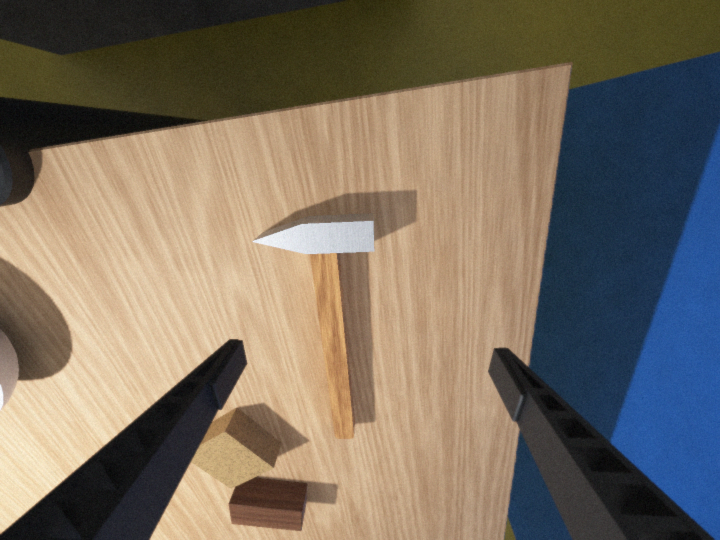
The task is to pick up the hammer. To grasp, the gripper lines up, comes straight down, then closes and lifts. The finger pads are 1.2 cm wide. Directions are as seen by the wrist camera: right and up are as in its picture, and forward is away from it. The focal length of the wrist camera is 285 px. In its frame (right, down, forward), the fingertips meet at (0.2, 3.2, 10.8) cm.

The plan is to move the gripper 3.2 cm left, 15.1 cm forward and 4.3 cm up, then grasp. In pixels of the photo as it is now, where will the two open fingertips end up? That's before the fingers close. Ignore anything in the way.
(276, 257) and (378, 259)

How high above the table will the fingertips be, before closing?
1.3 cm

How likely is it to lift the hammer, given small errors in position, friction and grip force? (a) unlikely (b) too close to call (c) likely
c

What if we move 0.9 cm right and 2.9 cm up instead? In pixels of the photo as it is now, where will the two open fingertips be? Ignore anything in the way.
(269, 276) and (515, 283)

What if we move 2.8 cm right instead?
(318, 351) and (565, 359)

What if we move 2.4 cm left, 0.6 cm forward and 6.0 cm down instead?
(191, 493) and (421, 504)

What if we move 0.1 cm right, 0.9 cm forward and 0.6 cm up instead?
(255, 331) and (481, 338)

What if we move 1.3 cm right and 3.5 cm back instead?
(240, 389) and (604, 403)

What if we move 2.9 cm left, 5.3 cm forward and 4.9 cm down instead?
(232, 410) and (395, 417)

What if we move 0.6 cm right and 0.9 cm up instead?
(260, 328) and (506, 336)
